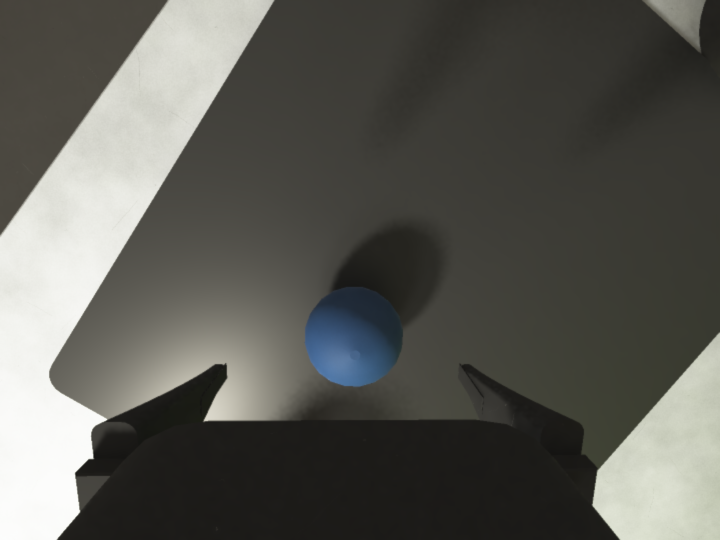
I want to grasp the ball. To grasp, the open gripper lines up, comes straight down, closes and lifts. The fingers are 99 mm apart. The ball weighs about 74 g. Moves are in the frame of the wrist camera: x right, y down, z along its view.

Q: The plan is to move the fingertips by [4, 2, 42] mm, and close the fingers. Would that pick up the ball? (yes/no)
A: no

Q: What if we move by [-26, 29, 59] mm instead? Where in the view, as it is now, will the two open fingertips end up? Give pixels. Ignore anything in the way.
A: [218, 394] and [388, 394]

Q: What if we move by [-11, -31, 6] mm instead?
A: [206, 297] and [430, 299]

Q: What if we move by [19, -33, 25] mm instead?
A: [283, 289] and [483, 291]

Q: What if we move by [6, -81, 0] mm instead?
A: [240, 179] and [471, 184]

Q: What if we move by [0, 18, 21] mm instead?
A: [242, 397] and [447, 397]

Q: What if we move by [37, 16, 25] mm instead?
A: [320, 390] and [519, 390]

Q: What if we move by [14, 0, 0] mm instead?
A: [260, 370] and [490, 370]

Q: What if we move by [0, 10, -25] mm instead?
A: [202, 415] and [475, 414]
